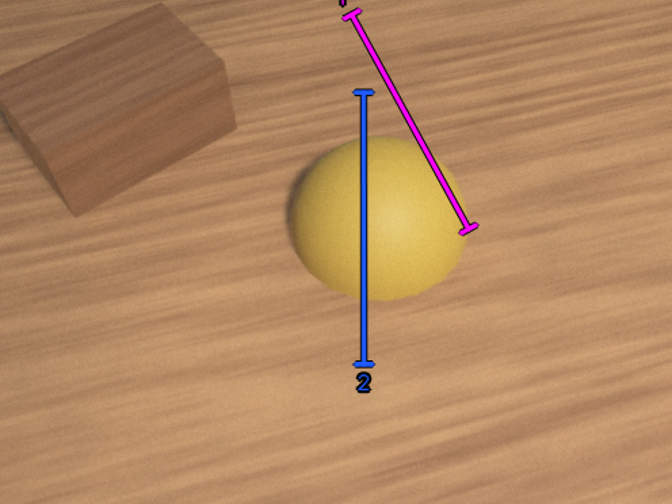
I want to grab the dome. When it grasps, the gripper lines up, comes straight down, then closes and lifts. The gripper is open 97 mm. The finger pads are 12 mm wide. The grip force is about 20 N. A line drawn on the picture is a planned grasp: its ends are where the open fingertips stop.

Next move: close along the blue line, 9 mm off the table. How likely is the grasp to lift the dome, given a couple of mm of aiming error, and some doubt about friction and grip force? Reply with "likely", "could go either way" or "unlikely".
likely
